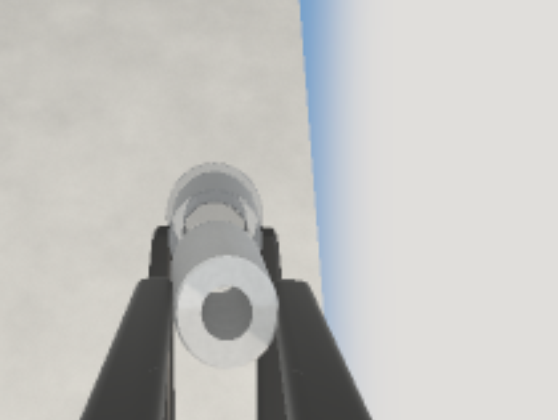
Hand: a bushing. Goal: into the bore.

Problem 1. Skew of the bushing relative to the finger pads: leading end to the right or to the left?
left
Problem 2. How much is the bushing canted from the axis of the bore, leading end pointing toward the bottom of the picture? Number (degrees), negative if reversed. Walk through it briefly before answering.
Leading end at (217, 268)
10 mm back along its center line: (222, 291)
If it were straight, that would be at (217, 291)
The difference has a component of 0.3 px toward the bottom of the picture
At about 8.18 px/mm, that's 0.3 / 8.18 = 0.0 mm
Its back end leans asin(0.0 / 10) = 0° that way
=> 0
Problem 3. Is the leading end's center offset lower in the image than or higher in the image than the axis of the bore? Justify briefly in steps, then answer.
Leading end at (217, 268), bore at (215, 238)
Gap along the axis ≈ 65.5 mm
Pushed straight in, it lands at (215, 177)
Its miss has a component of 61.1 px toward the top of the picture
Scale that way ≈ 5.03 px/mm
Offset = 61.1 / 5.03 = 12.1 mm
=> higher
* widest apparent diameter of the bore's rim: 71 px
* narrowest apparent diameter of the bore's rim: 67 px
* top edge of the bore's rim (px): (214, 203)
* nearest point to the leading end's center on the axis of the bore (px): (215, 362)
